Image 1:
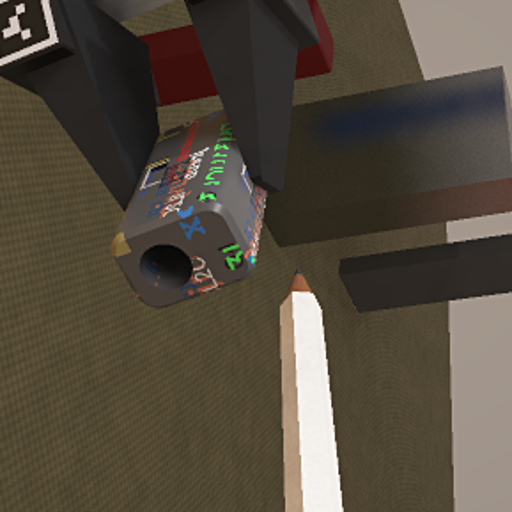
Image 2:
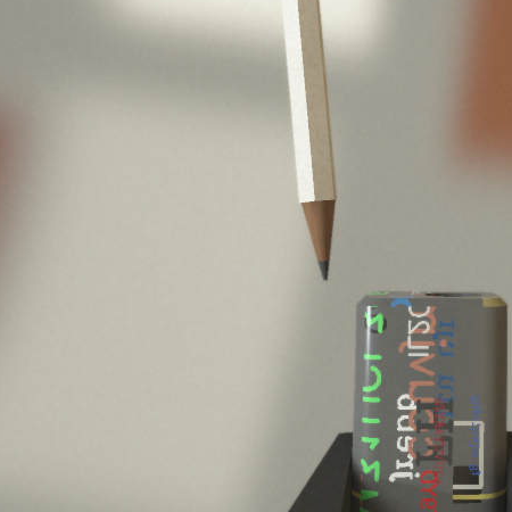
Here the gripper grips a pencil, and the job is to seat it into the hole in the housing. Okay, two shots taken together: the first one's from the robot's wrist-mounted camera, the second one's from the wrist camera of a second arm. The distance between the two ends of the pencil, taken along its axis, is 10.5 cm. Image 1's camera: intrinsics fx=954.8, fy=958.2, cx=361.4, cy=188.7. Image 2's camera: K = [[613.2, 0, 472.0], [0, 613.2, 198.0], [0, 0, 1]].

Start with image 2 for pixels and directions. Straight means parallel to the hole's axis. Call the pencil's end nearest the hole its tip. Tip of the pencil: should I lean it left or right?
Left.

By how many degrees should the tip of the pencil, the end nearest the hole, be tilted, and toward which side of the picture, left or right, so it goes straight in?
6° to the left

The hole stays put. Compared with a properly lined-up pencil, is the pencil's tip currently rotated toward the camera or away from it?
The tip is rotated 3° away from the camera.

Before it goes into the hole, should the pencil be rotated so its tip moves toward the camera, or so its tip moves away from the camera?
It should be rotated so its tip moves toward the camera.

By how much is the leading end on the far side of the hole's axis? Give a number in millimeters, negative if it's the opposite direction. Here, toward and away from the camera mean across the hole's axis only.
+10.9

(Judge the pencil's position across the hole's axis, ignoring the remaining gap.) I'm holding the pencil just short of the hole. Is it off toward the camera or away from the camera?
It's off away from the camera.

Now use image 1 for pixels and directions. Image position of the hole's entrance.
[166, 267]

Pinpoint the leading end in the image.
[298, 270]

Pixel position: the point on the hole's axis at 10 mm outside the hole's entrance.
[156, 296]

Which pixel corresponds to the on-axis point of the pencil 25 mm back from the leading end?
[302, 338]

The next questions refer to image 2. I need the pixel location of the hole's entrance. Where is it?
[453, 294]

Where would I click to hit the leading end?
[325, 280]

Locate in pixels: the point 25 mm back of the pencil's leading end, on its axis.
[313, 147]

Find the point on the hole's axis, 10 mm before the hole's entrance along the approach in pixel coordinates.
[454, 236]

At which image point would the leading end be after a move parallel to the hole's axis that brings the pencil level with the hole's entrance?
[325, 290]

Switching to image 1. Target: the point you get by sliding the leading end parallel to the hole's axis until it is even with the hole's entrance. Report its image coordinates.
[298, 265]
